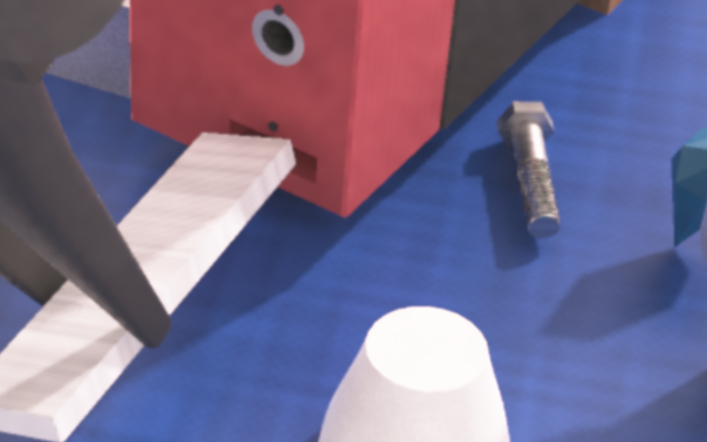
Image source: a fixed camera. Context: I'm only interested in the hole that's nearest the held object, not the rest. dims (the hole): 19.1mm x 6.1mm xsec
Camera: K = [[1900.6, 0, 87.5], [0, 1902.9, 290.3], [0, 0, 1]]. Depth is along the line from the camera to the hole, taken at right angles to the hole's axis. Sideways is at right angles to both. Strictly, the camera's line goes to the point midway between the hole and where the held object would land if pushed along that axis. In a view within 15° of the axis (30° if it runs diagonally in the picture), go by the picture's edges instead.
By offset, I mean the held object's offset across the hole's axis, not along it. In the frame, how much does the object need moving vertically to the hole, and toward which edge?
3.3 mm, toward the bottom edge

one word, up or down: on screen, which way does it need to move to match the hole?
down

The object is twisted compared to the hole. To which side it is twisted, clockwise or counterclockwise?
Counterclockwise

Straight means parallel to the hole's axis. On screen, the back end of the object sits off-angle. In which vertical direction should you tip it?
Up

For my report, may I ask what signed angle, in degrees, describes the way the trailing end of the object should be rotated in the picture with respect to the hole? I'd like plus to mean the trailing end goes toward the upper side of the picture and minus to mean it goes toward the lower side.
+6°

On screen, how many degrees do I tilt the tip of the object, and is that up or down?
6°, down

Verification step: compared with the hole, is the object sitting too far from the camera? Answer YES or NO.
NO

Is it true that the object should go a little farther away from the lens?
Yes

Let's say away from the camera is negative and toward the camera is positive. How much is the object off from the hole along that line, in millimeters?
+1.9 mm

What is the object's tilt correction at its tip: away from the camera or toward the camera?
The tip needs 5° toward the camera.

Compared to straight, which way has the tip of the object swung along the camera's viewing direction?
Away from the camera
